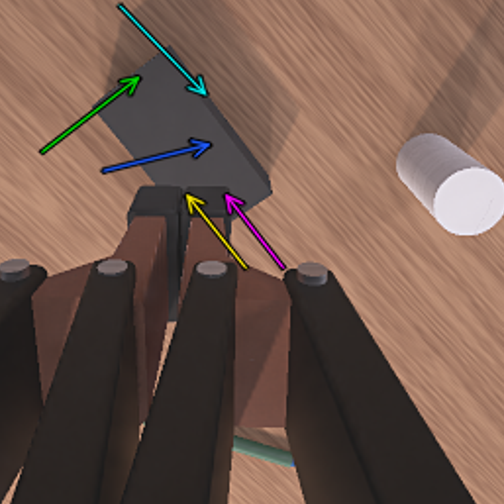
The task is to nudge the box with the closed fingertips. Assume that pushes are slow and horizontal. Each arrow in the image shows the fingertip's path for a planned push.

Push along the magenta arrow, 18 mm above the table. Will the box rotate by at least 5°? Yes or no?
No
